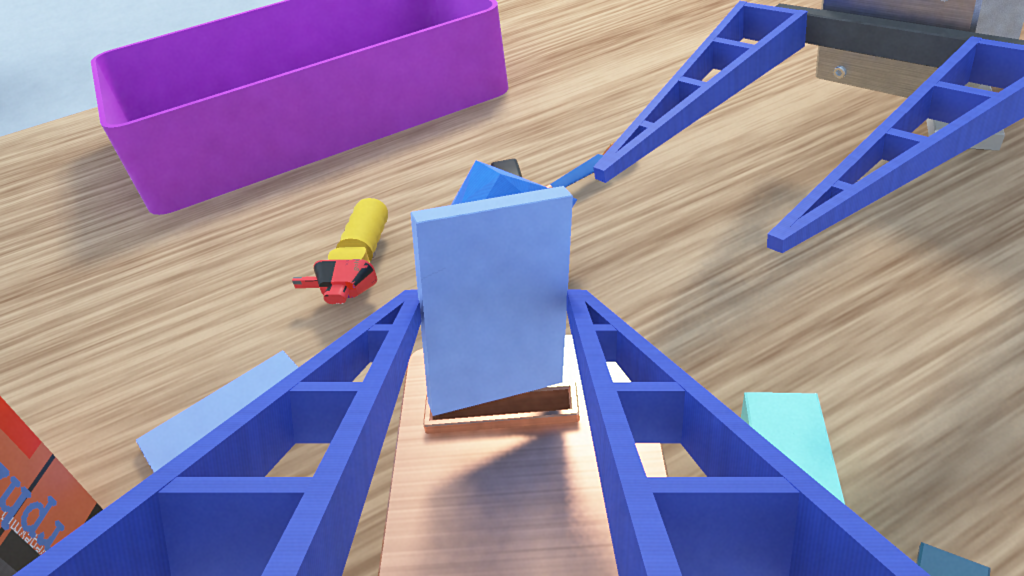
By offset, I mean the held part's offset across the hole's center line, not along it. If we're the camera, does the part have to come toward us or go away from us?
away from us
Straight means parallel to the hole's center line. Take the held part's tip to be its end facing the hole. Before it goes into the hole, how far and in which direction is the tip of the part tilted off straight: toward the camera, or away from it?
5° toward the camera
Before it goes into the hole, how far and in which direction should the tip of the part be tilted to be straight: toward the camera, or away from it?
5° away from the camera
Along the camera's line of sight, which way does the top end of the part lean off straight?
Away from the camera
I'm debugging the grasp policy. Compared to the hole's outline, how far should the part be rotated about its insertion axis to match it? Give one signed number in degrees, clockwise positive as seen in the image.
20°
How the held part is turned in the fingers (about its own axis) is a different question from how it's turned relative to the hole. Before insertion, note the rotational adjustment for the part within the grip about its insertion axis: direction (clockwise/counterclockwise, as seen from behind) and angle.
Clockwise, 20°
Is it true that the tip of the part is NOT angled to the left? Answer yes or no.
no
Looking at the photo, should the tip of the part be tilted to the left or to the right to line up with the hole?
To the right.
